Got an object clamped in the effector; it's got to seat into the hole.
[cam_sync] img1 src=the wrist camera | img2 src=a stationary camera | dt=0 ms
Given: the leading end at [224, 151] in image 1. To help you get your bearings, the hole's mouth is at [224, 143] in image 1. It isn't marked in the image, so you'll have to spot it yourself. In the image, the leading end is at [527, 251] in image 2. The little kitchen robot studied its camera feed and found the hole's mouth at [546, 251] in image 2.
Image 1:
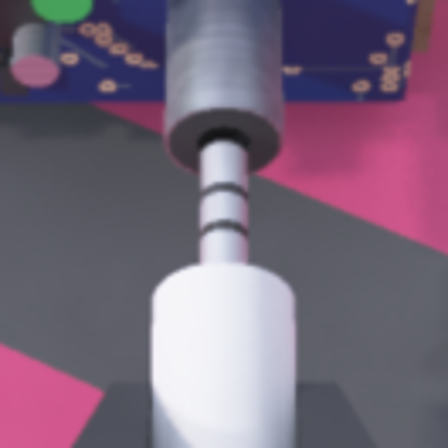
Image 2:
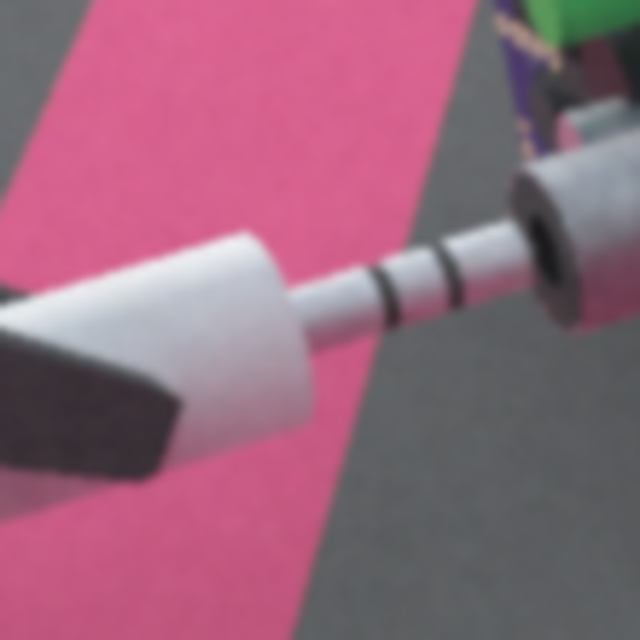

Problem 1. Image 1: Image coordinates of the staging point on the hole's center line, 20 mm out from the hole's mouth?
[224, 362]
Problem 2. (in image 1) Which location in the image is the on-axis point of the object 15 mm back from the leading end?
[224, 314]
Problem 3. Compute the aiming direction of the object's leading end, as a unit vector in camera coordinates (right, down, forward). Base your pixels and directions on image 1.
[0.00, -0.88, 0.48]
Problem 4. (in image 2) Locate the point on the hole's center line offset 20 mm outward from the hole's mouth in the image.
[181, 365]
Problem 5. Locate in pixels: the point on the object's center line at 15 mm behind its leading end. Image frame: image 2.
[254, 337]
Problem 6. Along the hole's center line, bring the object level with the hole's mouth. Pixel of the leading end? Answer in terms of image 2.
[545, 246]
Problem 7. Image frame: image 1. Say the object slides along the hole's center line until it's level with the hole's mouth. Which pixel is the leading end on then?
[224, 140]
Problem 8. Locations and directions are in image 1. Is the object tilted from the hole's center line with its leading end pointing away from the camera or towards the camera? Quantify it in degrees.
0 degrees
